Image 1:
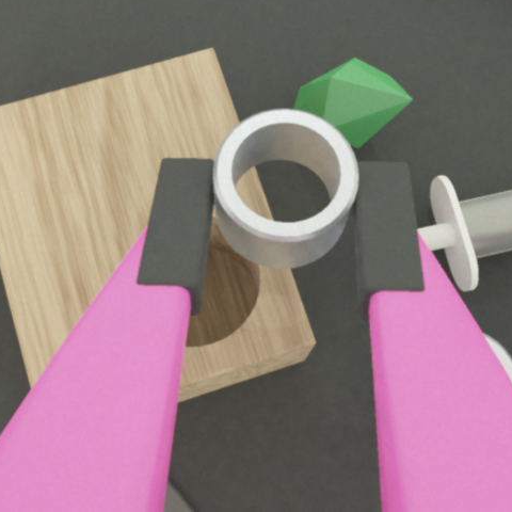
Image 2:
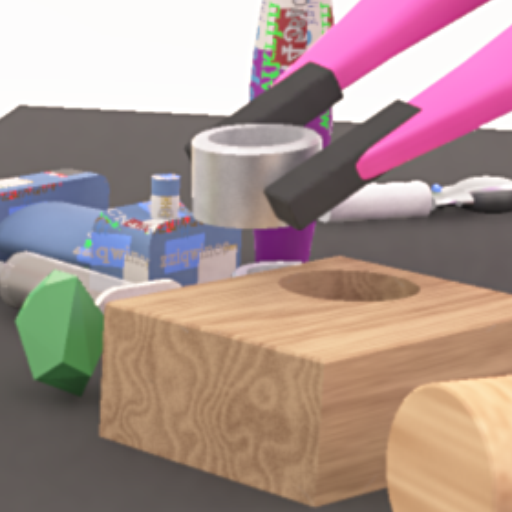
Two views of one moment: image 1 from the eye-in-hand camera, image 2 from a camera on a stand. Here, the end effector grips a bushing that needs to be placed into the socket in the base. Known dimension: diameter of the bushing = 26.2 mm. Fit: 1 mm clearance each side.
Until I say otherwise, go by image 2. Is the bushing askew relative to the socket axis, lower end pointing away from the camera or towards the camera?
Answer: away
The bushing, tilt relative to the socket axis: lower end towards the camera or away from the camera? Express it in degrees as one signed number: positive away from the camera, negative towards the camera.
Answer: 2
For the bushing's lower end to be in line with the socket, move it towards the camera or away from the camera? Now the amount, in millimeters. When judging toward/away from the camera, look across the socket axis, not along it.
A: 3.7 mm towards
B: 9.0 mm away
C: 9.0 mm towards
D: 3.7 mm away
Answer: C
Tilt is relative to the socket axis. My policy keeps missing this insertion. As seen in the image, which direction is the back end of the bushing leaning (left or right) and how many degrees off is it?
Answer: Left, 3 degrees
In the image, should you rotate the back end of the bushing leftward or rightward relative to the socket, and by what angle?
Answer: Rightward, 3°
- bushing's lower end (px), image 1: (281, 205)
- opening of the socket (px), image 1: (192, 278)
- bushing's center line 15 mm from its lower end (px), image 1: (285, 174)
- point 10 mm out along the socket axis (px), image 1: (190, 267)
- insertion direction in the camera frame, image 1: [-0.05, 0.28, 0.96]
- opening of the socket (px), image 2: (349, 285)
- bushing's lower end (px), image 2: (256, 213)
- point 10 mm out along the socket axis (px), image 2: (352, 237)
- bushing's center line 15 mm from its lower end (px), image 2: (256, 142)
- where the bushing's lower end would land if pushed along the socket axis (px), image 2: (253, 271)
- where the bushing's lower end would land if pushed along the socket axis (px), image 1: (277, 223)
